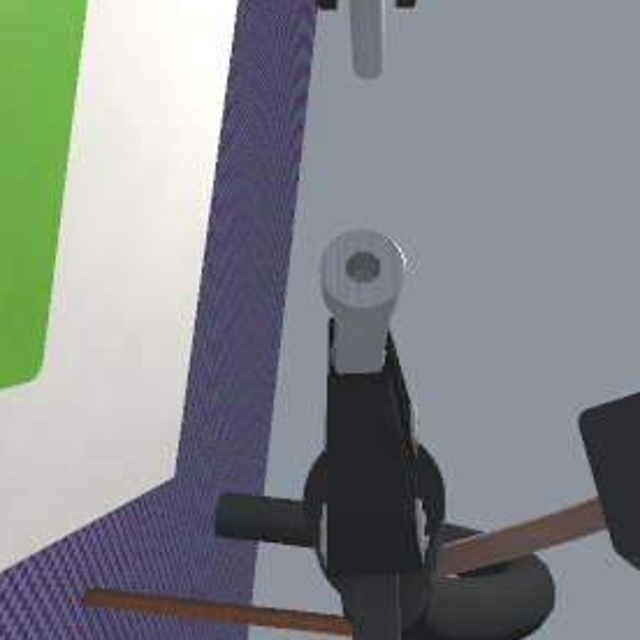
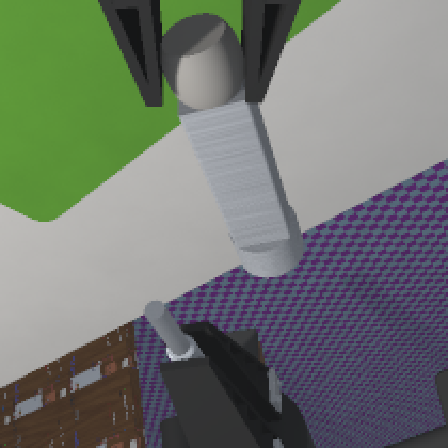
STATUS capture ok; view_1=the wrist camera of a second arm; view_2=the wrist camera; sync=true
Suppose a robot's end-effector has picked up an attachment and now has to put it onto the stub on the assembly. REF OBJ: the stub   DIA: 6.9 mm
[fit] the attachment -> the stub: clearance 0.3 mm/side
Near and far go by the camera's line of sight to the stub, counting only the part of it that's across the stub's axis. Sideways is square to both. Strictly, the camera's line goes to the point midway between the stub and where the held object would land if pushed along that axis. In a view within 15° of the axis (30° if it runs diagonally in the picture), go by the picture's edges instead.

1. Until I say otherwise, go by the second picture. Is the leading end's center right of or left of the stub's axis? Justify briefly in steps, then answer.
Leading end at [272, 251], stub at [154, 309]
Gap along the axis ≈ 17.3 mm
Pushed straight on, it lands at [282, 282]
Its miss has a component of 126.1 px right
Scale that way ≈ 3.22 px/mm
Offset = 126.1 / 3.22 = 39.2 mm
Answer: right
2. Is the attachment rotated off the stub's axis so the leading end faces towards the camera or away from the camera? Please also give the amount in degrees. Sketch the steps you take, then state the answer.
If it were straight, the attachment would be seen about 35° from end-on
It's seen about 39° from end-on
Its tail end leans 39 - 35 = 4° away from the camera, so its leading end points towards the camera
Answer: towards, 4°
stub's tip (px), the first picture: [368, 67]
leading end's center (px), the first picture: [363, 267]
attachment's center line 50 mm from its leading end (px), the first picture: [358, 338]
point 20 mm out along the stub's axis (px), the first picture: [370, 122]
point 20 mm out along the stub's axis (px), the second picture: [131, 277]
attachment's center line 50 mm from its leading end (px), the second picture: [223, 117]
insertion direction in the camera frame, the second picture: [0.24, 0.49, 0.84]
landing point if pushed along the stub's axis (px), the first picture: [360, 228]
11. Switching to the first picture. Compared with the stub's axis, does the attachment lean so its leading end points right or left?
right
